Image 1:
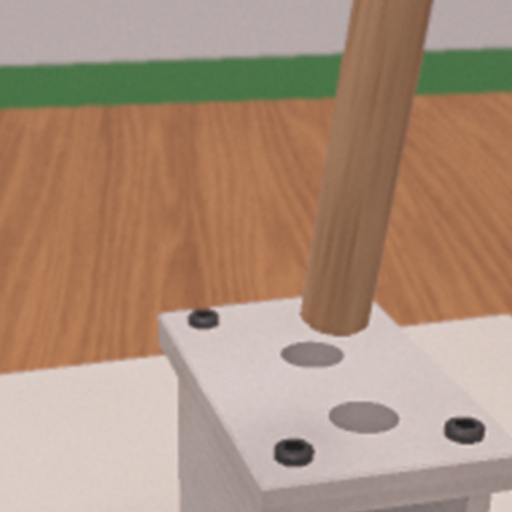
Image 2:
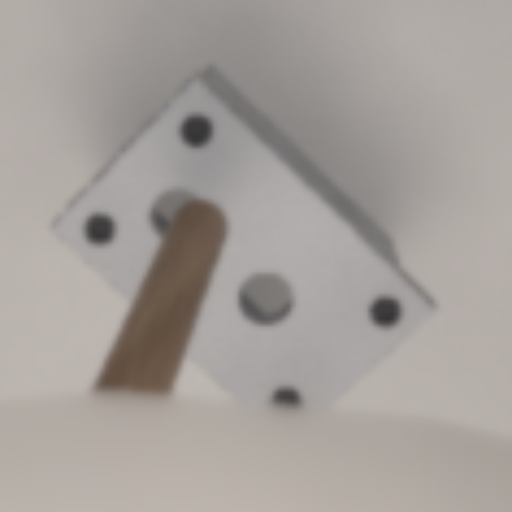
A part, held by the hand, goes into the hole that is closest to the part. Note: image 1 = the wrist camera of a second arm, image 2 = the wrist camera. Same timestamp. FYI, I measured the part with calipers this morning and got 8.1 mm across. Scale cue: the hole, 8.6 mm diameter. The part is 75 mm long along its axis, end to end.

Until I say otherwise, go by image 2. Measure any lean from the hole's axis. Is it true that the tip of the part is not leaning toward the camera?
No

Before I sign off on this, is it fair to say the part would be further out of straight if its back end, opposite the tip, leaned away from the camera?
Yes

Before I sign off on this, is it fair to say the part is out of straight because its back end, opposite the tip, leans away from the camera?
Yes

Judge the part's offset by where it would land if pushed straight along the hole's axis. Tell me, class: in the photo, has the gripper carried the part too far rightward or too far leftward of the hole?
It has carried it too far rightward.

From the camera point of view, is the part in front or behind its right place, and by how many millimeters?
In front, 2.7 mm

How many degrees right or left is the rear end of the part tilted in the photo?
5° left.

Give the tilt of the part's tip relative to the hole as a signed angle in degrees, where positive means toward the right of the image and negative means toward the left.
+5°

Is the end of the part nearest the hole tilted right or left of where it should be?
right
